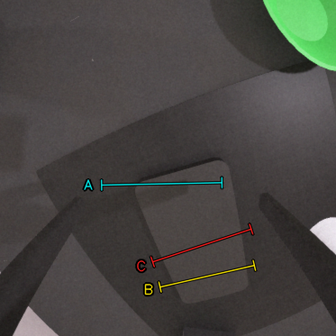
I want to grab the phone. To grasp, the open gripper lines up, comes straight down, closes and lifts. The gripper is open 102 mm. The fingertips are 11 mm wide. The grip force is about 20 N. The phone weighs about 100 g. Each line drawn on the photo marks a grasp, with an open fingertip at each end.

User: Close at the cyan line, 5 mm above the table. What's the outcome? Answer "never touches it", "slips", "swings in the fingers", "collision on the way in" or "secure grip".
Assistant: collision on the way in
